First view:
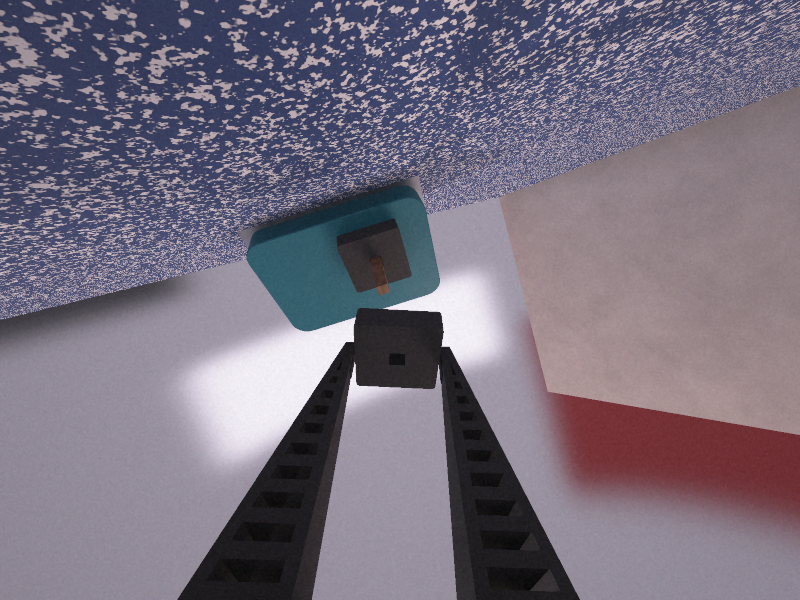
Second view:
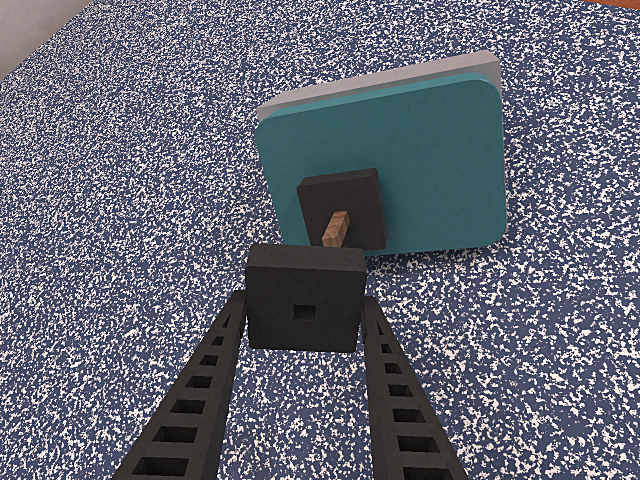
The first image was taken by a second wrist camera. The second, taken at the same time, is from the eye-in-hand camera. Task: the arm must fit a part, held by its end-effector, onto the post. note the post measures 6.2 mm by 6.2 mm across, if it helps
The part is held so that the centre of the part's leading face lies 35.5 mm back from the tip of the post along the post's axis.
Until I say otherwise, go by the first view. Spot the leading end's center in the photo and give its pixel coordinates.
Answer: (398, 341)
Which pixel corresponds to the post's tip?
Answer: (383, 289)
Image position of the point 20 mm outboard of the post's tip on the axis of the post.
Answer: (389, 315)
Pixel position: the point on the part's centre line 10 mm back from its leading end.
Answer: (397, 356)
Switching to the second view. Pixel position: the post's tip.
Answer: (330, 244)
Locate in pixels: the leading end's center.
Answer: (305, 288)
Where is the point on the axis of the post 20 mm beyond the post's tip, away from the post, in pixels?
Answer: (320, 270)
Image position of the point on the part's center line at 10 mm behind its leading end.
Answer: (304, 309)
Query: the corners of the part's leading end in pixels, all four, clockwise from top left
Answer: (249, 242), (365, 248), (353, 327), (253, 323)
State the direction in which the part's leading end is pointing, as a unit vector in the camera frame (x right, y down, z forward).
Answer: [0.01, -0.57, 0.82]
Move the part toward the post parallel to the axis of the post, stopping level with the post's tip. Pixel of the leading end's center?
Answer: (326, 239)
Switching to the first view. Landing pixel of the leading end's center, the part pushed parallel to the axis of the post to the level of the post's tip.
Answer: (386, 292)
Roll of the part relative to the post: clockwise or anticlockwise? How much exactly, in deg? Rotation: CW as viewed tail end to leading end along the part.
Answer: clockwise, 17°
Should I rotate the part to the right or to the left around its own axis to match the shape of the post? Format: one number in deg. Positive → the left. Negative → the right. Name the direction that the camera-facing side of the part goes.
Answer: 17
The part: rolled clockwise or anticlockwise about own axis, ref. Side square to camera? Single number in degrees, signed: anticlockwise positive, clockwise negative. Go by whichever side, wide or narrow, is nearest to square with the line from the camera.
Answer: 0
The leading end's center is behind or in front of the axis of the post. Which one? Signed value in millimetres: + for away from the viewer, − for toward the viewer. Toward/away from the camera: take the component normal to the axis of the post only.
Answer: 2
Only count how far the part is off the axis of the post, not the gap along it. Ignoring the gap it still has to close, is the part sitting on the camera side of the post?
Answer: No
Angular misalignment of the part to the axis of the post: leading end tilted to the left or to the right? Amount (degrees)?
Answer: right, 11°
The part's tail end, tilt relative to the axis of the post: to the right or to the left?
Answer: left
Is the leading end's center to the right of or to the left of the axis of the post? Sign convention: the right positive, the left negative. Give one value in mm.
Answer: 1
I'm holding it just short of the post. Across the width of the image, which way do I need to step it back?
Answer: To the left.
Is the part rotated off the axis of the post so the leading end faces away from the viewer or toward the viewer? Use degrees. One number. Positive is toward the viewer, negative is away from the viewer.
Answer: -9
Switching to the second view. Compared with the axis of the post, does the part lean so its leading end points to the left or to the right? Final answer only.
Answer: left
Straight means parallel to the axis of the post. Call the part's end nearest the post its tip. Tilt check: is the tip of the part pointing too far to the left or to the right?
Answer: left
